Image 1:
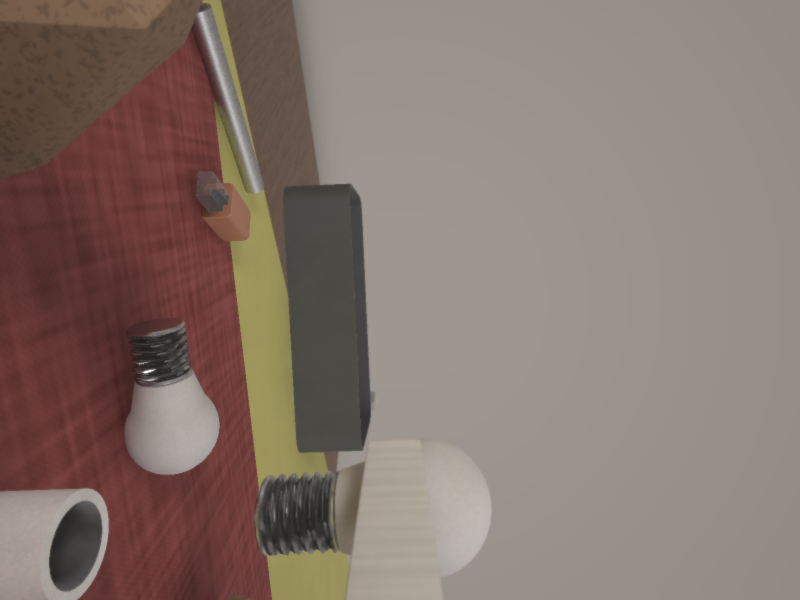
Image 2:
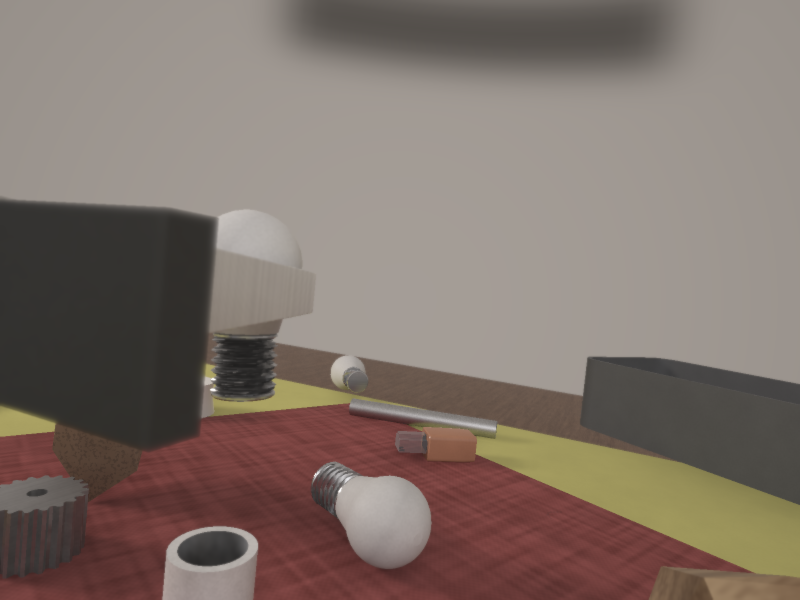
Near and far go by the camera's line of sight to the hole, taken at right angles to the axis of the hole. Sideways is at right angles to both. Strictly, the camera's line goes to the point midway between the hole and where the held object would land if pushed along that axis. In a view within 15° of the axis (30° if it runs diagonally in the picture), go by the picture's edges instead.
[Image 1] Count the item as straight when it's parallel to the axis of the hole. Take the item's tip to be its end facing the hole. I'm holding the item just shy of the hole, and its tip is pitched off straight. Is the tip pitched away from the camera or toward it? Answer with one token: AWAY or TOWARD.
AWAY
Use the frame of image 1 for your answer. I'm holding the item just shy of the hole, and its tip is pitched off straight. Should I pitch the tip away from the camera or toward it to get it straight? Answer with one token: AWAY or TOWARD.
TOWARD
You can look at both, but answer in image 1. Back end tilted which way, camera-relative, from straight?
Toward the camera.
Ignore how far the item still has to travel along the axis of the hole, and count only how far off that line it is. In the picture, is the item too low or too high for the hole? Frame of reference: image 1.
It's too high in the picture.
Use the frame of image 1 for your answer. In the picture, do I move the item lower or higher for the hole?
Move it lower in the picture.
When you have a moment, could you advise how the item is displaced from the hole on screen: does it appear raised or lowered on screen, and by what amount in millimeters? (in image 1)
Raised, 4.8 mm
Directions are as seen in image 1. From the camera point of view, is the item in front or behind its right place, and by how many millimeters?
Behind, 3.1 mm
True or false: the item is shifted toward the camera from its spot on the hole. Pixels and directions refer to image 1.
False
